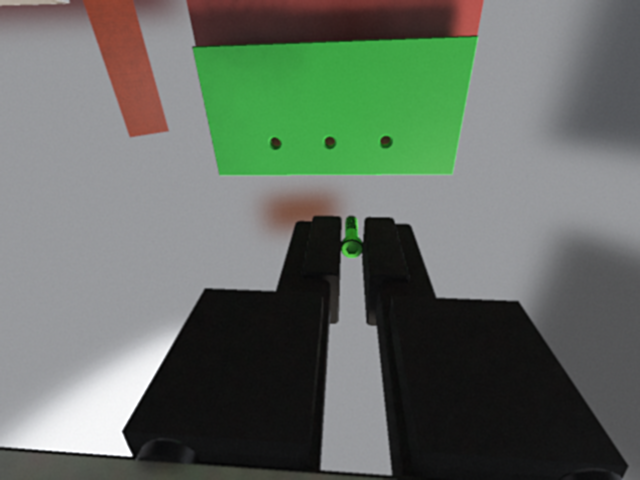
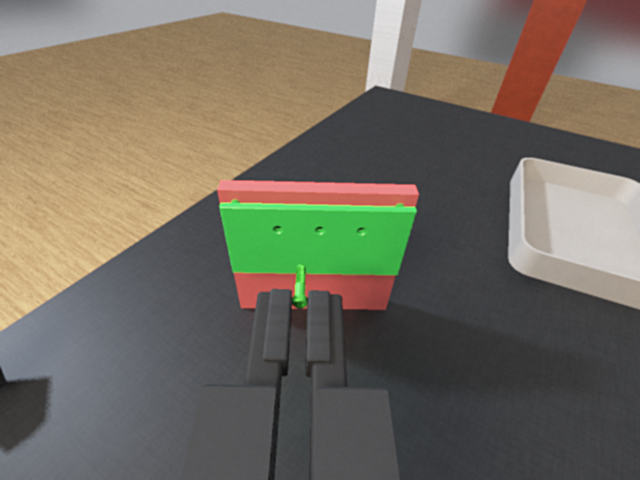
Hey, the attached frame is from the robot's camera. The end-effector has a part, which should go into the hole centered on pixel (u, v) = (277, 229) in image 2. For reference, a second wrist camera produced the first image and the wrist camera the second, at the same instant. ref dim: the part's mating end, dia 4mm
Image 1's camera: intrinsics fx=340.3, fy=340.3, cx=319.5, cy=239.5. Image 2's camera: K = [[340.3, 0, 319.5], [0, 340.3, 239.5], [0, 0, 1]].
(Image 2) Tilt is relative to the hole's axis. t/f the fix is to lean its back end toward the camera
true
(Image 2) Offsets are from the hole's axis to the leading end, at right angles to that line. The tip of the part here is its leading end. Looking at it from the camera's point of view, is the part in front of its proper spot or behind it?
front
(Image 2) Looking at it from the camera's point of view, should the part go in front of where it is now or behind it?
behind
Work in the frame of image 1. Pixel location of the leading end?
(351, 220)
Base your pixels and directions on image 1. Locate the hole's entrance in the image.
(385, 141)
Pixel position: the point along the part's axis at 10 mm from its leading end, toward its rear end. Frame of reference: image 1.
(351, 235)
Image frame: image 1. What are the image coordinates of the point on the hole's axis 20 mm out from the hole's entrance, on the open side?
(390, 159)
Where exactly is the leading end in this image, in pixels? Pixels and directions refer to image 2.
(301, 267)
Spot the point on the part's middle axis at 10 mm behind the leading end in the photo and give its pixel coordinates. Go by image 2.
(300, 287)
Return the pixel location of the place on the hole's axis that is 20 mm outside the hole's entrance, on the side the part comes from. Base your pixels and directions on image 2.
(274, 257)
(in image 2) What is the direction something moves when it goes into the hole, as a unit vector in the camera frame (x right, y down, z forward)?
[-0.01, -0.68, 0.73]
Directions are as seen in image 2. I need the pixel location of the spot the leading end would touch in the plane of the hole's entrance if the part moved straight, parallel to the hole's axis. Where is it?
(303, 210)
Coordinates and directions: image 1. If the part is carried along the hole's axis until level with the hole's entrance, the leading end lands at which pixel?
(351, 174)
